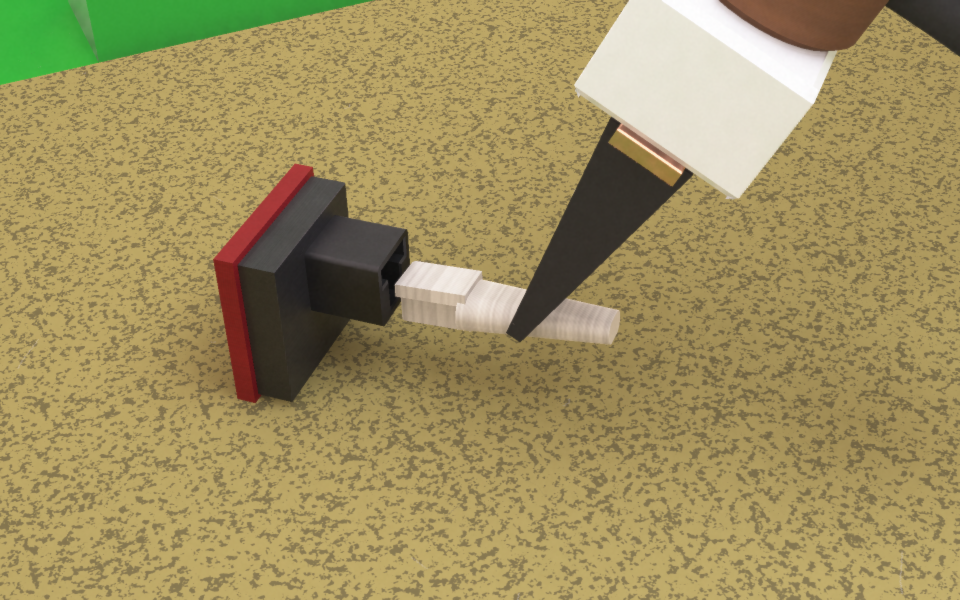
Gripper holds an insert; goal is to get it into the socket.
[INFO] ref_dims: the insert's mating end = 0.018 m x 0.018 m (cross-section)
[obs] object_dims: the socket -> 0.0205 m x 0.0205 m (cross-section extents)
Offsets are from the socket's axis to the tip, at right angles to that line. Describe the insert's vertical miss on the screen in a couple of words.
Too far down
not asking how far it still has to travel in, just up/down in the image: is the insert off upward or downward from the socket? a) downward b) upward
a
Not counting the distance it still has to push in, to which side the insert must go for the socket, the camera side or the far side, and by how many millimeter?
To the camera side, 6.4 mm.
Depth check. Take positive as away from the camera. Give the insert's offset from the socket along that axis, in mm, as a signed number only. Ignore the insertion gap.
+6.4
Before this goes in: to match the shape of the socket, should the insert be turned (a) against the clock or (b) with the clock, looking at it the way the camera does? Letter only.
a
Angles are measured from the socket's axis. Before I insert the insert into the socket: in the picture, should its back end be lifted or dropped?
Dropped
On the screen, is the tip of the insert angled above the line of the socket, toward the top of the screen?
No
